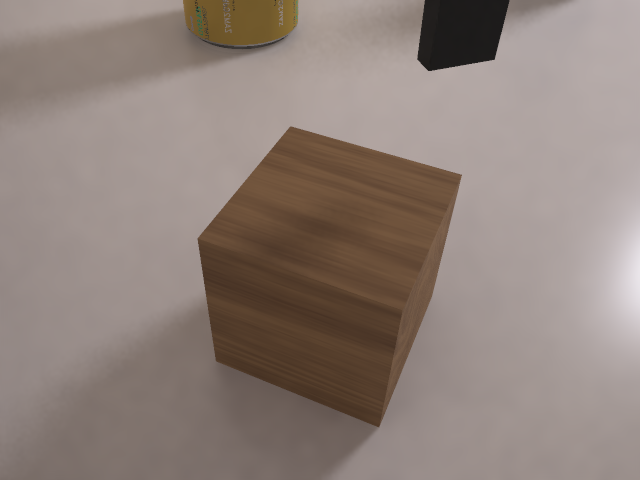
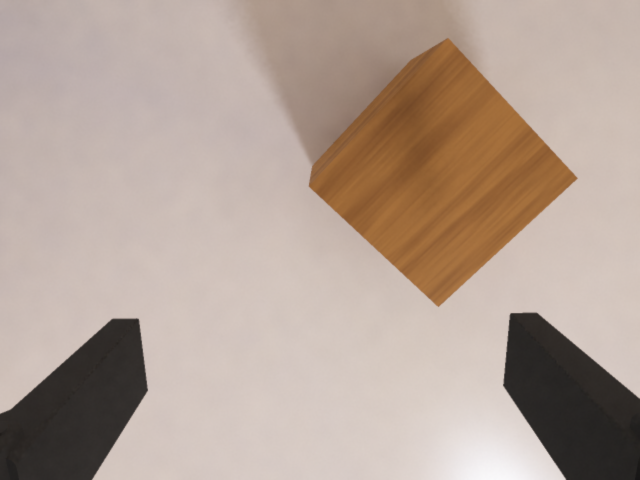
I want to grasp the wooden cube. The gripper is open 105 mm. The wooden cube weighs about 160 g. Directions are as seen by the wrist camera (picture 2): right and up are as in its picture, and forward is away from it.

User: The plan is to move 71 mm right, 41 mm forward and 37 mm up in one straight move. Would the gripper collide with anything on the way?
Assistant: Yes

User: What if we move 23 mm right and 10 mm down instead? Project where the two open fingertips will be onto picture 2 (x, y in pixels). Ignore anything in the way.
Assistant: (224, 389) and (587, 384)

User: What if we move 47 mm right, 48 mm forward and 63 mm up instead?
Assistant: (309, 163) and (579, 159)

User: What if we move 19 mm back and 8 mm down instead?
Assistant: (116, 407) and (535, 402)

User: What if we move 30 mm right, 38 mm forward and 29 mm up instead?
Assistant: (263, 251) and (547, 247)

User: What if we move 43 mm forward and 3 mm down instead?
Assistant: (185, 335) and (461, 331)

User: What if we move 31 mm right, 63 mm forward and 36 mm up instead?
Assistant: (272, 234) and (521, 230)
